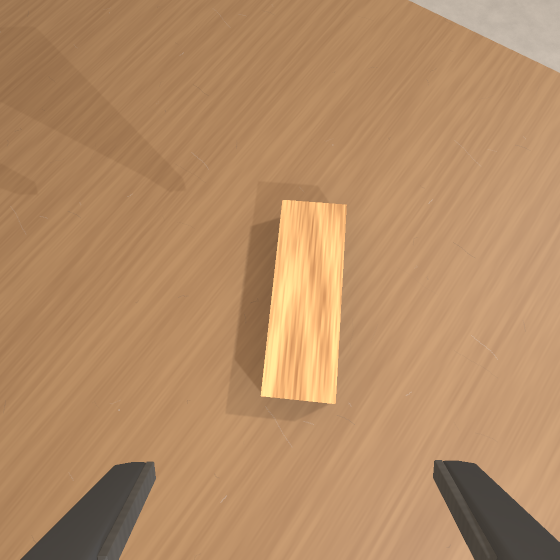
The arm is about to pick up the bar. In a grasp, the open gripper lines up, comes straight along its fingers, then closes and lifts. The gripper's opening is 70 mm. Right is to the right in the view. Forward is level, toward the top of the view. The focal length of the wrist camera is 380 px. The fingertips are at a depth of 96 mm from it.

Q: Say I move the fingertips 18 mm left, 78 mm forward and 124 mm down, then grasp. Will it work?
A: No

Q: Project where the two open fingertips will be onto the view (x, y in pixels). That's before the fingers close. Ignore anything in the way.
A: [207, 295] and [318, 293]

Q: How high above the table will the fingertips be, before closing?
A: 14 mm

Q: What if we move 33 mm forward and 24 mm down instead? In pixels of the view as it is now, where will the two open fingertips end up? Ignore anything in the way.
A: [189, 348] and [395, 346]

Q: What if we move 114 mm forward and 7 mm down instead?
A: [192, 116] and [388, 111]

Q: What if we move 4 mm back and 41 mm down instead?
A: [194, 461] and [392, 460]

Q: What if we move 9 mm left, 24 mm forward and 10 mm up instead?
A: [114, 368] and [396, 365]
